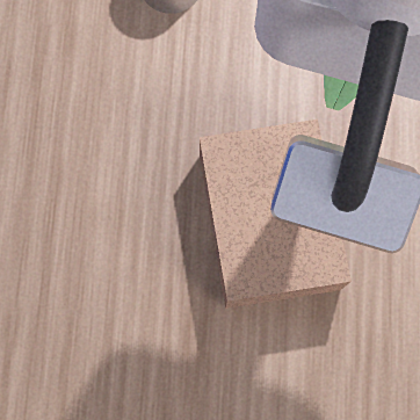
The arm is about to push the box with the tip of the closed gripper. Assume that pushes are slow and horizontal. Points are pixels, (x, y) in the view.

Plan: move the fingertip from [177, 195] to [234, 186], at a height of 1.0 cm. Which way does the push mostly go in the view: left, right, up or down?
right

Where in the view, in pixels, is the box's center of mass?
[271, 214]

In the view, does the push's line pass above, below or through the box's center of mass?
Above it

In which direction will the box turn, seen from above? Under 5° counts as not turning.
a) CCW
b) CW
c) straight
b
